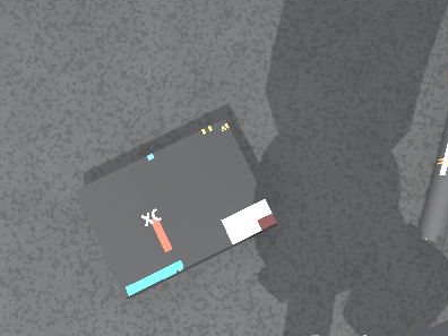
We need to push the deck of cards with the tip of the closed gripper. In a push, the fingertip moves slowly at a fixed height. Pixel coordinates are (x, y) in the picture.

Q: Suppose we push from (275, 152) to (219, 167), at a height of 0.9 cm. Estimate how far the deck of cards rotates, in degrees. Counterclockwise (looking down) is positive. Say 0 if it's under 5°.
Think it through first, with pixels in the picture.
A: In the picture, it goes mostly left.
The center of mass is at (177, 208).
The push's line passes above the center of mass.
Pushing left, above the center of mass, turns it counterclockwise.
Answer: 12
